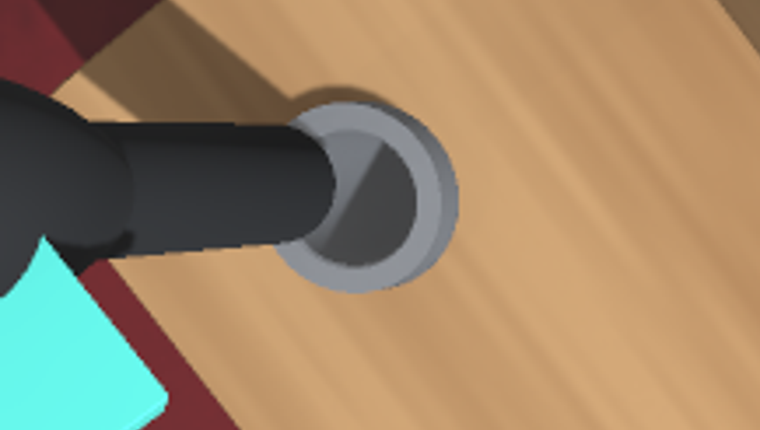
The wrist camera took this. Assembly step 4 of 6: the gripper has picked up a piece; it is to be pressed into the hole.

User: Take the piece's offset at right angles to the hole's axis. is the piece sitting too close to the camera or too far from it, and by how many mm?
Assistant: too far from the camera, 3.9 mm

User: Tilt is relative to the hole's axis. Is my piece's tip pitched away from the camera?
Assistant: Yes.

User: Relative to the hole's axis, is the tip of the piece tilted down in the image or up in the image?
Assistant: down

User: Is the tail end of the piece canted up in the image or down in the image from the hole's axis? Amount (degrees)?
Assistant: up, 2.9°

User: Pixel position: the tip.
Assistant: (277, 183)

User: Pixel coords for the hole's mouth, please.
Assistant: (349, 198)

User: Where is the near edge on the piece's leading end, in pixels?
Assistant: (338, 175)

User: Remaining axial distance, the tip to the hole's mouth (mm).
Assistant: 1.1 mm

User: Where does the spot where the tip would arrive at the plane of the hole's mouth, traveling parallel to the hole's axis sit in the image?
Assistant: (288, 182)
